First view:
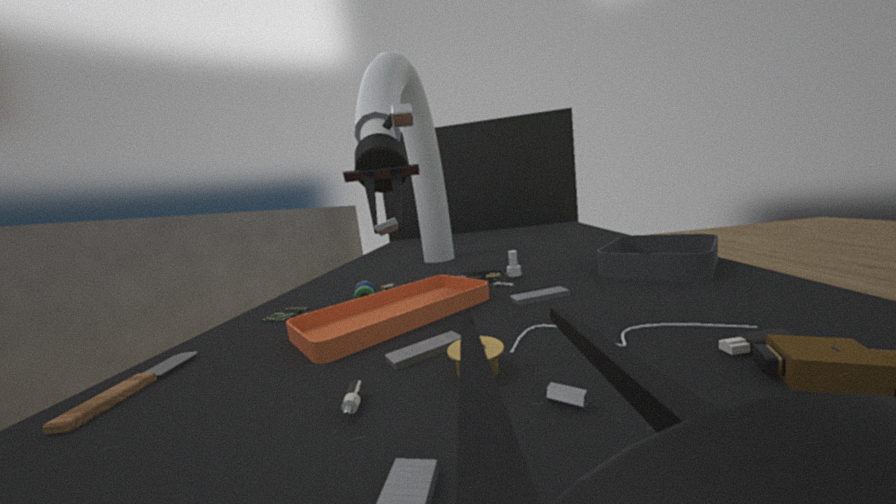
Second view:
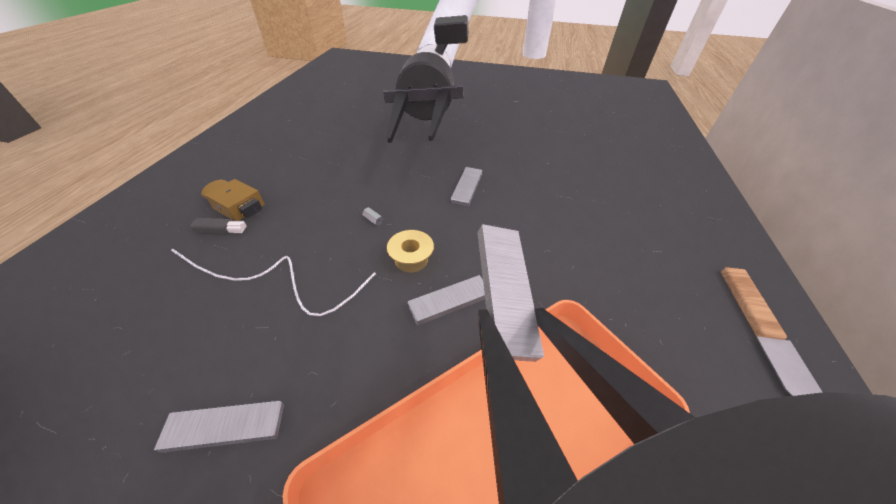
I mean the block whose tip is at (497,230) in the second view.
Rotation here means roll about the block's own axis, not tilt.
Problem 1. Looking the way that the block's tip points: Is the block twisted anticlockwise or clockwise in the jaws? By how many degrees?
clockwise, 16°
